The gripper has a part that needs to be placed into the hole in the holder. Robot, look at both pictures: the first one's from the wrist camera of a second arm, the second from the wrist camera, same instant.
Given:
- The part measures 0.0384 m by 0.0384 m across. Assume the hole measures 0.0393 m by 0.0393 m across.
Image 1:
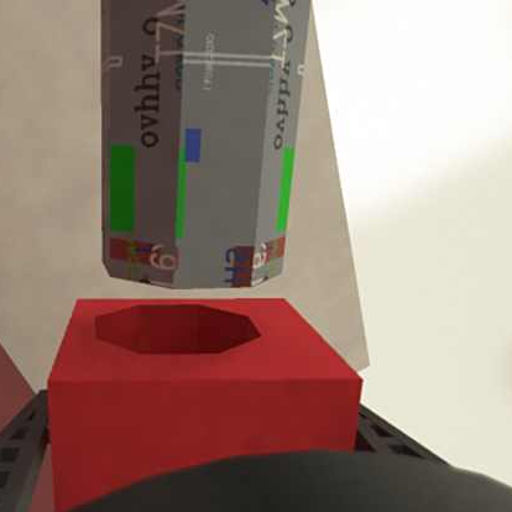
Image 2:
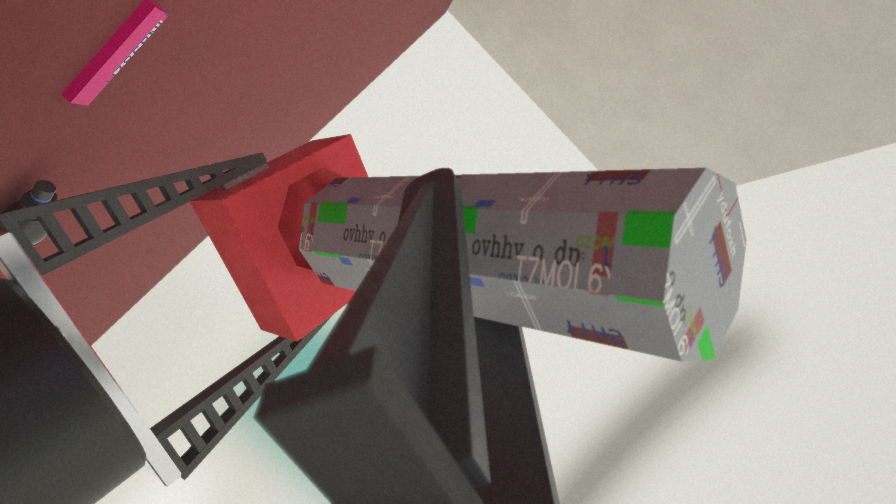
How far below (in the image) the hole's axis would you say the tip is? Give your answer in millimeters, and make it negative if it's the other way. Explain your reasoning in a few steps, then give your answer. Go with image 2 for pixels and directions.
Tip at (347, 233), hole at (327, 222)
Gap along the axis ≈ 14.9 mm
Pushed straight in, it lands at (325, 232)
Its miss has a component of 10.1 px down in the image
Scale that way ≈ 2.57 px/mm
Offset = 10.1 / 2.57 = 3.9 mm
Final answer: 3.9
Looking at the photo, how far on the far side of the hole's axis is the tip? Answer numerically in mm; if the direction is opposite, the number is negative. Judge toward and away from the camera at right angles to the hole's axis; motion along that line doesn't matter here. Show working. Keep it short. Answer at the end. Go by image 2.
Image 2: tip at (347, 233), hole at (327, 222)
Image 1: tip at (189, 267), hole at (174, 326)
Let g be the gap along the axis, d the offset away from image 2's camera, and s the offset downward in image 2
s ≈ 3.9 mm
In image 2 it looks 7.3 mm out along the axis: 0.54 g + 0.84 d - 0.01 s = 7.3
In image 1 it looks 13.5 mm out along the axis: 0.95 g + 0.27 d - 0.13 s = 13.5
Solving: g = 15.0 mm, d = -0.9 mm
Final answer: -0.9
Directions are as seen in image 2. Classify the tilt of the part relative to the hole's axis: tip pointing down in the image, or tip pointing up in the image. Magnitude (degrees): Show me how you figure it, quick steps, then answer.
Tip at (347, 233)
50 mm back along its center line: (440, 242)
If it were straight, that would be at (440, 237)
The difference has a component of 4.2 px down in the image
At about 3.25 px/mm, that's 4.2 / 3.25 = 1.3 mm
Its back end leans asin(1.3 / 50) = 1° that way, so its tip points up in the image
Final answer: 1° up
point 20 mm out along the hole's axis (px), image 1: (175, 243)
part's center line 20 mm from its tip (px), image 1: (193, 176)
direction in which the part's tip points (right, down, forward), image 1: [-0.02, 0.94, 0.35]
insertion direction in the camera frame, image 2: [-0.70, -0.06, 0.71]
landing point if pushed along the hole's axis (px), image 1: (187, 329)
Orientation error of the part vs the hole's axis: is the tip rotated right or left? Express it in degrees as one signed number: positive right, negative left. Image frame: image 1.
-1
